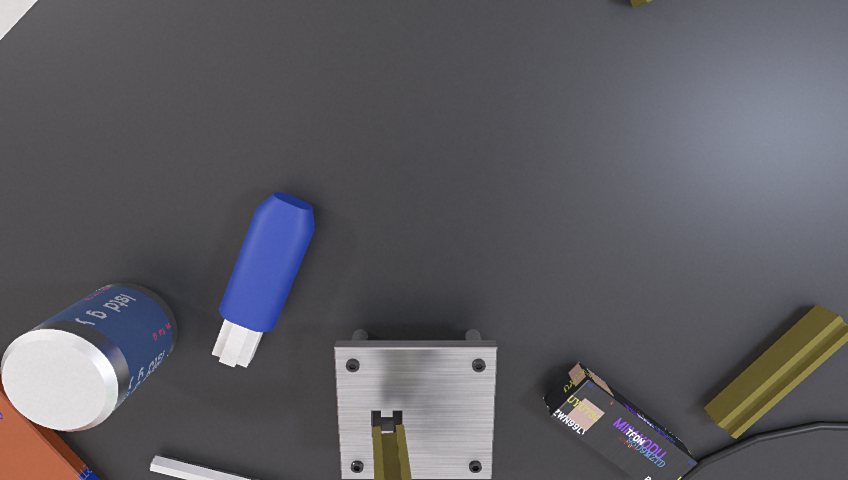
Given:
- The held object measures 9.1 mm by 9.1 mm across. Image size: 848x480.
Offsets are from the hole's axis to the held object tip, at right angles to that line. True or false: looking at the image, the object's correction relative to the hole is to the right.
False
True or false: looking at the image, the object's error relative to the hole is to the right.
True
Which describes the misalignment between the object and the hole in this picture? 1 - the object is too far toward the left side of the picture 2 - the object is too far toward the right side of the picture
2
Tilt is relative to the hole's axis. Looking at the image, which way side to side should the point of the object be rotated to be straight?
Right
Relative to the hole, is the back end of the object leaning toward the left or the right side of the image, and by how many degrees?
Toward the right side, 7.2 degrees
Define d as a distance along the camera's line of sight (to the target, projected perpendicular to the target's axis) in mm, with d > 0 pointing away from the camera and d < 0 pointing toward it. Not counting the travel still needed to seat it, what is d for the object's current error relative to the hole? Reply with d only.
-3
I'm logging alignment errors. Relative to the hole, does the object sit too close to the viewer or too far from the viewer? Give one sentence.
It sits too close to the viewer.
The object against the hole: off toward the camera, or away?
toward the camera
